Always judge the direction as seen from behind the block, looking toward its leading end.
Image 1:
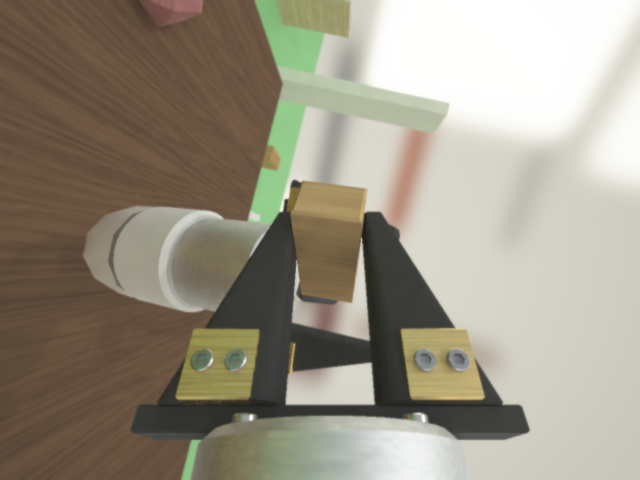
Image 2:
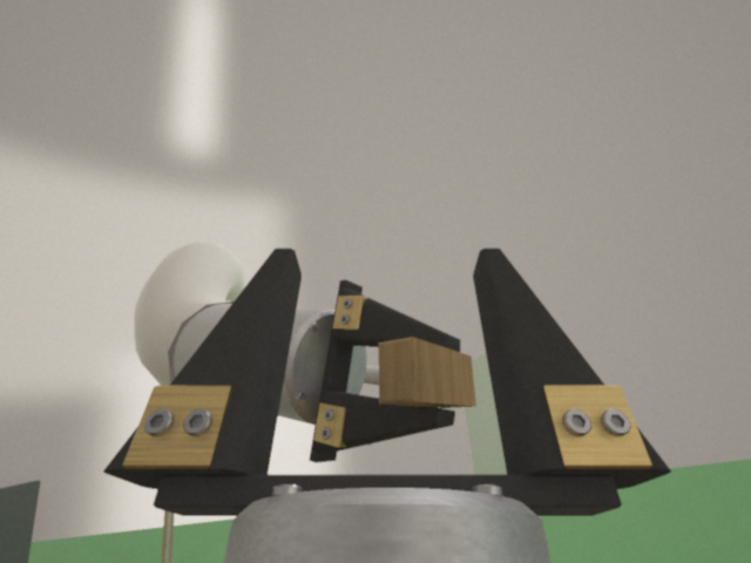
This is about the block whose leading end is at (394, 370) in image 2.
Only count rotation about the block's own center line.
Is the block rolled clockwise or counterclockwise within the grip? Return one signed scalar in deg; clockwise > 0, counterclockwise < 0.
11
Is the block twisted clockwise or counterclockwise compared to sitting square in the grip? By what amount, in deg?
11° clockwise
